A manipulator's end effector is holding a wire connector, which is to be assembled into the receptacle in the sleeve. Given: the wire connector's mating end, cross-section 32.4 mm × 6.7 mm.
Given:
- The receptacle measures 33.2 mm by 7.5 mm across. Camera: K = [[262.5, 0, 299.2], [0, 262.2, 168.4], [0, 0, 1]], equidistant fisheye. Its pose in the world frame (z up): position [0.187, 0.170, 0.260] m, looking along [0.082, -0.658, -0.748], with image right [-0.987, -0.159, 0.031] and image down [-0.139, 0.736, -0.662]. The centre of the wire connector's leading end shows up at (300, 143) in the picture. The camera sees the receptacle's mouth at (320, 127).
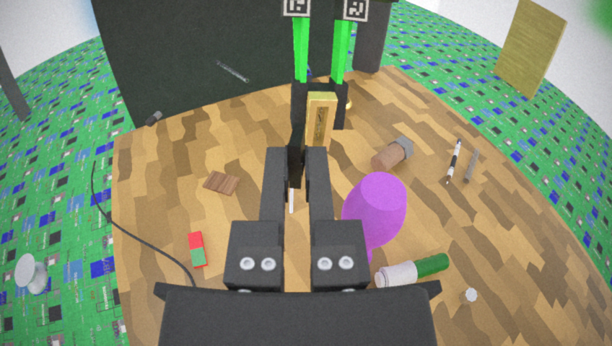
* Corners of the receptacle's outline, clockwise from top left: (317, 106), (329, 106), (322, 146), (312, 146)
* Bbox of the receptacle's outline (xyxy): [312, 106, 329, 146]
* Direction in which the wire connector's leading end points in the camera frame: [0.14, -0.70, 0.70]
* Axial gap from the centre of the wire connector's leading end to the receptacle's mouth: 11.0 mm
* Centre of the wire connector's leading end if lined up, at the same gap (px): (322, 138)
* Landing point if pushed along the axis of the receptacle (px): (298, 133)
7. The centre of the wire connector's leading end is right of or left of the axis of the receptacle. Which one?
Left
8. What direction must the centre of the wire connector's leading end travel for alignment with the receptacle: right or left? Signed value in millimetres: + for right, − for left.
+14.5
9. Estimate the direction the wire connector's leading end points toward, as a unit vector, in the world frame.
[0.02, -1.00, -0.06]
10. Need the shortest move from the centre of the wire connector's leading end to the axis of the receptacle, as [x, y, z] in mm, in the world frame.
[-13.6, -3.5, 4.0]
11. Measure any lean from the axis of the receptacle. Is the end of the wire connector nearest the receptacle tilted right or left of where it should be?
right
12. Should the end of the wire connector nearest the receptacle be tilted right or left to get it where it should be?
left
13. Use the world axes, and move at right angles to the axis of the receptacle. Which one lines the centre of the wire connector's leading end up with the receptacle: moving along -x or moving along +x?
-x
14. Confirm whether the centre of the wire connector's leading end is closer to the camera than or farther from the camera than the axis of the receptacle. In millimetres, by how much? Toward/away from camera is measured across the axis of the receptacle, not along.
Farther, 1.3 mm
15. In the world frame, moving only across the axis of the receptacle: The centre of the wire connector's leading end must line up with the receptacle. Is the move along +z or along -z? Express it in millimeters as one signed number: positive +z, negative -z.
+4.0
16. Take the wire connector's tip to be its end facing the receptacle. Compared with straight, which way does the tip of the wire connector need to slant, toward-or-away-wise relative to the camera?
Toward the camera
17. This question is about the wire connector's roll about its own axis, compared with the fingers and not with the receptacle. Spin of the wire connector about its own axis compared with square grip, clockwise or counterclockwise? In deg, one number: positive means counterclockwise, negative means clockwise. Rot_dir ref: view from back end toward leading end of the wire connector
0
